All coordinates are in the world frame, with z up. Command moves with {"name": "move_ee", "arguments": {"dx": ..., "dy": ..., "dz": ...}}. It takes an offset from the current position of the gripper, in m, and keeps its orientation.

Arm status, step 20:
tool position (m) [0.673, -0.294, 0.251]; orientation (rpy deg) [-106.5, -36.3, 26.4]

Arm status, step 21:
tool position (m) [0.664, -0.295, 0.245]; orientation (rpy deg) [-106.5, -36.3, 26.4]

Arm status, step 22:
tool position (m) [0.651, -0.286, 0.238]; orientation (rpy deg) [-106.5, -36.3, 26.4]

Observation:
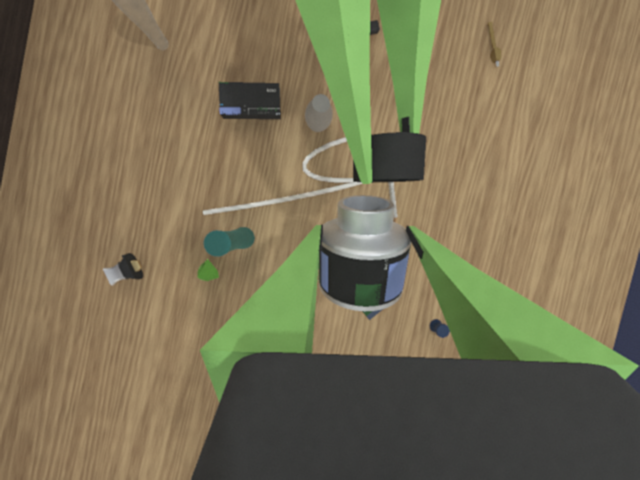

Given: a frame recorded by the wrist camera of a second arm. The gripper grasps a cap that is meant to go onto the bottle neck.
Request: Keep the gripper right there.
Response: {"name": "move_ee", "arguments": {"dx": 0.000, "dy": 0.000, "dz": 0.000}}
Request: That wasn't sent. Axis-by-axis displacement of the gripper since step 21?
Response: [-0.013, 0.009, -0.007]
